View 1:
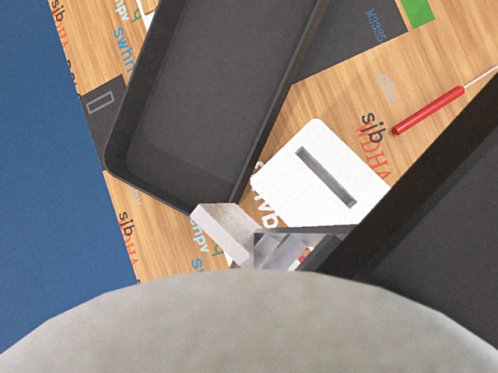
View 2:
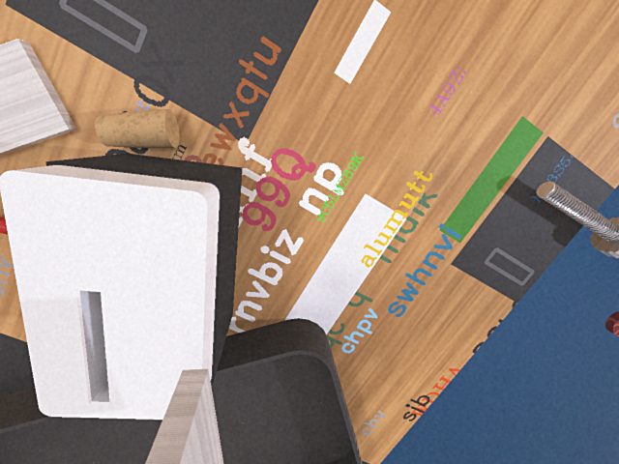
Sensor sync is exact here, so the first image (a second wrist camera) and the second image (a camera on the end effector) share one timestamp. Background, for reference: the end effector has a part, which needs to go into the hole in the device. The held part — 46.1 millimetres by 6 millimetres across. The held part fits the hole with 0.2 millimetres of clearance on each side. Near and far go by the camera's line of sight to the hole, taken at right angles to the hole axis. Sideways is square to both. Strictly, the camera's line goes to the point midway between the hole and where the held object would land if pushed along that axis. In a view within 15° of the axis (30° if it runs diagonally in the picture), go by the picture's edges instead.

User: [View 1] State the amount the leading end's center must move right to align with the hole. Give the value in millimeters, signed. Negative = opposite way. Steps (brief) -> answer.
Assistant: Leading end at [264, 237], hole at [325, 176]
Gap along the axis ≈ 28.9 mm
Pushed straight in, it lands at [271, 227]
Its miss has a component of 53.9 px left
Scale that way ≈ 1.68 px/mm
Offset = 53.9 / 1.68 = 32.1 mm
Final answer: +32.1
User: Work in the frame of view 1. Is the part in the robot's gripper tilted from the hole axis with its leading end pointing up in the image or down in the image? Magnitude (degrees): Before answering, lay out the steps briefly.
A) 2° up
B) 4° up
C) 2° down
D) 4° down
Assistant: Leading end at [264, 237]
30 mm back along its center line: [246, 248]
If it were straight, that would be at [251, 254]
The difference has a component of 5.3 px up in the image
At about 2.61 px/mm, that's 5.3 / 2.61 = 2.0 mm
Its back end leans asin(2.0 / 30) = 4° that way, so its leading end points down in the image
Final answer: D
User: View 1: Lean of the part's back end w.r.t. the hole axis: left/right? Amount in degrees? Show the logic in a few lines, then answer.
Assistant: Leading end at [264, 237]
30 mm back along its center line: [246, 248]
If it were straight, that would be at [251, 254]
The difference has a component of 5.1 px left
At about 2.56 px/mm, that's 5.1 / 2.56 = 2.0 mm
Its back end leans asin(2.0 / 30) = 4° that way, so its leading end points right
Final answer: 4° left
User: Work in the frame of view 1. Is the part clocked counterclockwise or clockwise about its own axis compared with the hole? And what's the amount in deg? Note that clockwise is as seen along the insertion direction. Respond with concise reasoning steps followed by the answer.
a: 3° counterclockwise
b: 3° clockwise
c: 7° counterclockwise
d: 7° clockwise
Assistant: Across its leading end, its midline runs from [231, 207] to [300, 270]
Matched to the hole, that would run from [235, 203] to [295, 274]
So it's rolled about 7° counterclockwise
Final answer: c
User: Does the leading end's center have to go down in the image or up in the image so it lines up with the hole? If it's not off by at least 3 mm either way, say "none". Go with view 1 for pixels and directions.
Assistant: Up
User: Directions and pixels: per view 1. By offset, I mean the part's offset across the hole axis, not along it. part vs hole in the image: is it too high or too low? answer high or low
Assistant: low
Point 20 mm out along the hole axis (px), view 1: [329, 175]
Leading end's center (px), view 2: [207, 431]
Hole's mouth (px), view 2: [94, 351]
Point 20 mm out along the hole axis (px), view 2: [51, 400]
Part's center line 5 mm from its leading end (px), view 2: [202, 451]
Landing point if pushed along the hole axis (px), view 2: [226, 356]
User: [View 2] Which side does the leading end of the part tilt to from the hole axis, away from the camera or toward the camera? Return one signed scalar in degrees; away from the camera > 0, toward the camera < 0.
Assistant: -5
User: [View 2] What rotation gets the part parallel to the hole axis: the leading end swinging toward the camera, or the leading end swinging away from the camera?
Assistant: Away
